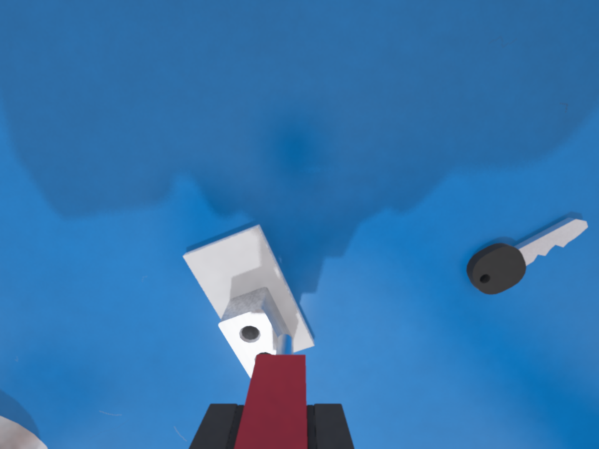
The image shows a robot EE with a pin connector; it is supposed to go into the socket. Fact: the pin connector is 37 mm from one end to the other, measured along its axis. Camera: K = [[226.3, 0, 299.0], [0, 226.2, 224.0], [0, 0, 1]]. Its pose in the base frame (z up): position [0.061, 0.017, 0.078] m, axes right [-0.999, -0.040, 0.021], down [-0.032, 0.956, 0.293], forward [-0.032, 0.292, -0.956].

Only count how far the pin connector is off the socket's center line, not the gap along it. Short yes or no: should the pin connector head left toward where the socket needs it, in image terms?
Yes

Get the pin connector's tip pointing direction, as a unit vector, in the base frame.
[-0.03, 0.03, -1.00]

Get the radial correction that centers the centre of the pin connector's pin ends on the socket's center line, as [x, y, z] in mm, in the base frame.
[9.6, 0.1, 0.0]

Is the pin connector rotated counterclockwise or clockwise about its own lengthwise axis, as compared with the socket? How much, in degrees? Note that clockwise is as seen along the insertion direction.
clockwise, 21.5 deg

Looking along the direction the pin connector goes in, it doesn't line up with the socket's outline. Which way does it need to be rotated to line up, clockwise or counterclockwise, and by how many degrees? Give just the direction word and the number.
counterclockwise 21.5

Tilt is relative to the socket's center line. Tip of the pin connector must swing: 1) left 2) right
1
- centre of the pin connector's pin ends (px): [285, 354]
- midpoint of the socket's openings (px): [257, 347]
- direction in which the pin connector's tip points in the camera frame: [0.01, -0.27, 0.96]
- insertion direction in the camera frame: [-0.02, -0.29, 0.96]
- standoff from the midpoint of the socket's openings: 2.9 mm
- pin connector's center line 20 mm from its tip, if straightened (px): [282, 423]
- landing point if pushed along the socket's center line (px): [285, 347]
